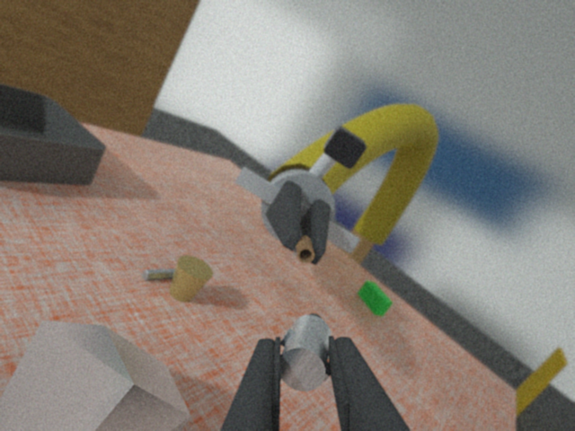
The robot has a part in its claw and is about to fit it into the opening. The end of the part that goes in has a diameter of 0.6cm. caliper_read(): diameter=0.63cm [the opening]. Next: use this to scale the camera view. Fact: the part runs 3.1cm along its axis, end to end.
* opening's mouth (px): (305, 255)
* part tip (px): (314, 320)
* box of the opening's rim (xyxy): [299, 249, 311, 261]
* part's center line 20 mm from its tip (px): (306, 349)
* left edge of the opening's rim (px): (299, 256)
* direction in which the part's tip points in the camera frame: [0.20, -0.19, 0.96]
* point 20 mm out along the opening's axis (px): (307, 267)
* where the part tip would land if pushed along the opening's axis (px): (306, 270)
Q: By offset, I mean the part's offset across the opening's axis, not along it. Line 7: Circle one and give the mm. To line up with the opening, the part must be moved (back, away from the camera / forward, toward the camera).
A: Forward, toward the camera, 8.1 mm
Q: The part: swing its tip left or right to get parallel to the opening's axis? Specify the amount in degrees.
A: 11° left
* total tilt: 11°
